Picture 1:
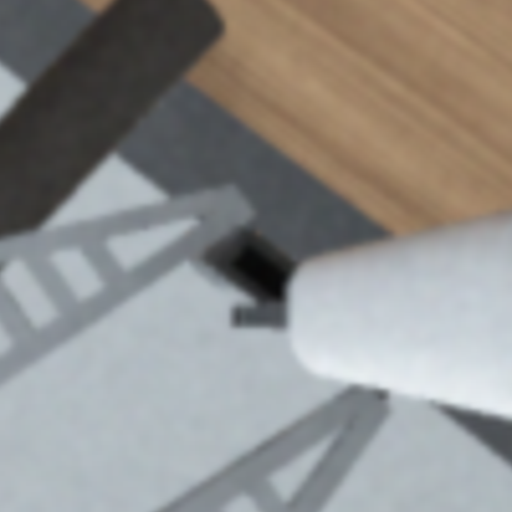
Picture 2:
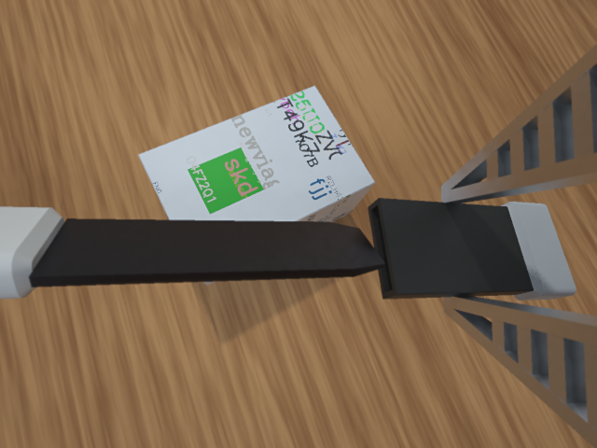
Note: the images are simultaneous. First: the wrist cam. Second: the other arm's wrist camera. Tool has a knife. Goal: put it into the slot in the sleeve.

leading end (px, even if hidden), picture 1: (316, 315)
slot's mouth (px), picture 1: (315, 311)
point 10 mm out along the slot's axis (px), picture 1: (323, 316)
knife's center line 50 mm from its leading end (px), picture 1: (390, 314)
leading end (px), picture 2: (371, 246)
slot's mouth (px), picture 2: (381, 247)
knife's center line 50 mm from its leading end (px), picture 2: (145, 248)
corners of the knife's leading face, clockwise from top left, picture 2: (359, 228), (385, 263), (384, 267), (358, 231)
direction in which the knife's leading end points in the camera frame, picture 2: [0.96, 0.01, 0.26]
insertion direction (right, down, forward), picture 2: [0.95, 0.04, 0.31]
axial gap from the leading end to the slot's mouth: 2.8 mm
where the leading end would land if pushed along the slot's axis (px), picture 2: (381, 246)
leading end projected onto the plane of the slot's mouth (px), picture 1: (314, 314)
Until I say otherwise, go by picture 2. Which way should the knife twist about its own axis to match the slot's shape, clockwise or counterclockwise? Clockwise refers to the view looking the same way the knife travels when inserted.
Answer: clockwise
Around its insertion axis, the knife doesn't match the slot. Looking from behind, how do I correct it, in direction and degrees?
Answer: Clockwise by 39°
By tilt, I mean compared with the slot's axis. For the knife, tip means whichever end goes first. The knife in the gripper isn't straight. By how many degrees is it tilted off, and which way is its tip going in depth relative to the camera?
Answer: 3°, tip toward the camera
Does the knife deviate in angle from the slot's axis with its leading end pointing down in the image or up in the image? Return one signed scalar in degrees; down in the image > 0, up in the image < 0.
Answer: -1
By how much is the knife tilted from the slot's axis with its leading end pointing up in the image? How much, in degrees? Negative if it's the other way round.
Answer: 1
